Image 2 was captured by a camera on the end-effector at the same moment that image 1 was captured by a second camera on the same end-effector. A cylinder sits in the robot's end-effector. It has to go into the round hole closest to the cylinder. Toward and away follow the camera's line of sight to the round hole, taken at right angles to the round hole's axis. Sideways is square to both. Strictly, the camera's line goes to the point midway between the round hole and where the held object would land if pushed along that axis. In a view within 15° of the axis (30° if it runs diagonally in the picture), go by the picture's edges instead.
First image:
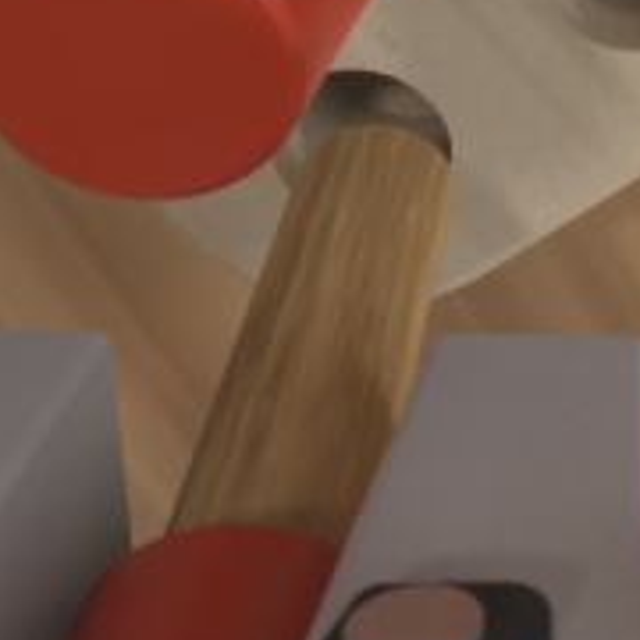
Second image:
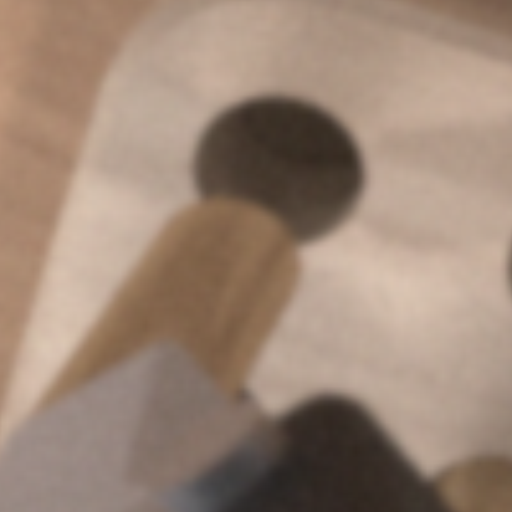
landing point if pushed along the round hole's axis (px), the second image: [256, 210]
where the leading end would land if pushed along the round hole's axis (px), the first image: [407, 127]
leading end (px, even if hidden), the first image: [378, 183]
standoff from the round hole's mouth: 7 mm
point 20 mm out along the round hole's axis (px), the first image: [262, 331]
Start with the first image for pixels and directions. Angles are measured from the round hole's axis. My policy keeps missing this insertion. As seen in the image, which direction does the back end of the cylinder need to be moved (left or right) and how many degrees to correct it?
Left, 4.7 degrees
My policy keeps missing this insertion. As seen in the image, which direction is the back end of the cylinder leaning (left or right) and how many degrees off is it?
Right, 4.7 degrees
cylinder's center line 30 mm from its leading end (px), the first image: [280, 504]
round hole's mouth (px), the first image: [360, 146]
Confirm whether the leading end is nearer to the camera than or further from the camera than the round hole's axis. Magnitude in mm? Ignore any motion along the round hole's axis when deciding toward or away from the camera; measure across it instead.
nearer, 2 mm
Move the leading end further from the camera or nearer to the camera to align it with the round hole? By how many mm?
further, 2 mm
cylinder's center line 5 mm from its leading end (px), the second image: [206, 296]
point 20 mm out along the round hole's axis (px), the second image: [204, 315]
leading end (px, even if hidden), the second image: [232, 255]
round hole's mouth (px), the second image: [279, 172]
